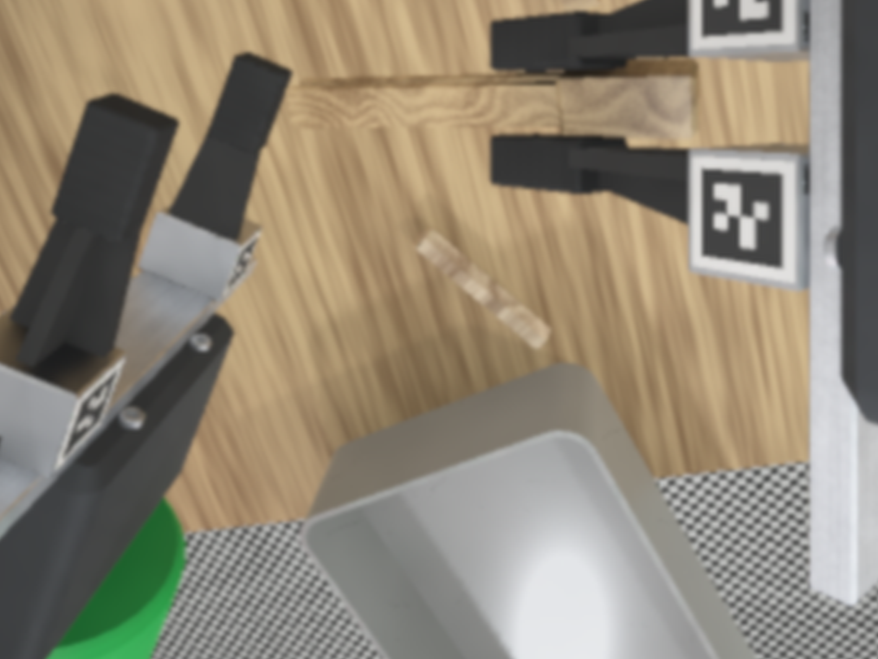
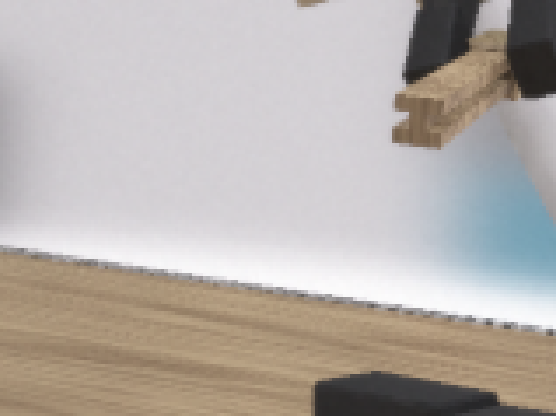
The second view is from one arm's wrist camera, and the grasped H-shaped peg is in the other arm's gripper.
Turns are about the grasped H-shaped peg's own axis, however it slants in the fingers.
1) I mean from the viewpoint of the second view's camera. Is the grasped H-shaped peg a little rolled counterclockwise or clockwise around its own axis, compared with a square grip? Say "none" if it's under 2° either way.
Clockwise

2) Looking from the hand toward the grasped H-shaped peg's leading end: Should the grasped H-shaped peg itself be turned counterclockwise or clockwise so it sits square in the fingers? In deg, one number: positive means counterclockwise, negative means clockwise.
-19

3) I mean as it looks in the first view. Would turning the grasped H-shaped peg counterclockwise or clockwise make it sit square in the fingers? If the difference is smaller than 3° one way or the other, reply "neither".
Clockwise

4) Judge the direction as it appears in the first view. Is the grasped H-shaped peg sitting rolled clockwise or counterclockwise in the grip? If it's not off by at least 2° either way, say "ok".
Counterclockwise
